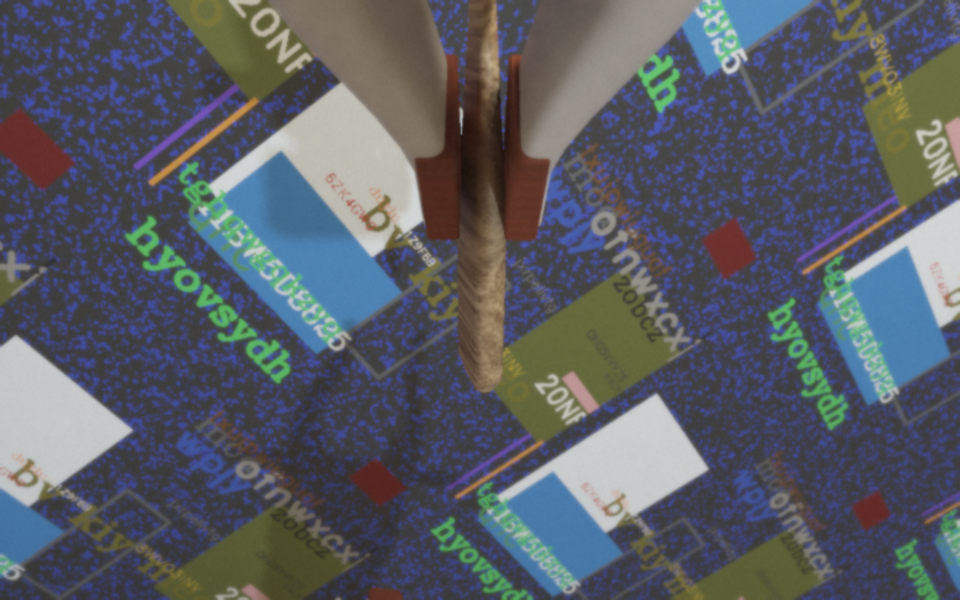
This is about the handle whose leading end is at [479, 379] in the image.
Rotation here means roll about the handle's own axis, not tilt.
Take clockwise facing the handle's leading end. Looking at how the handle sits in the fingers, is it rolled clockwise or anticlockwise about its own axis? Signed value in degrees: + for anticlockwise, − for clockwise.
-19
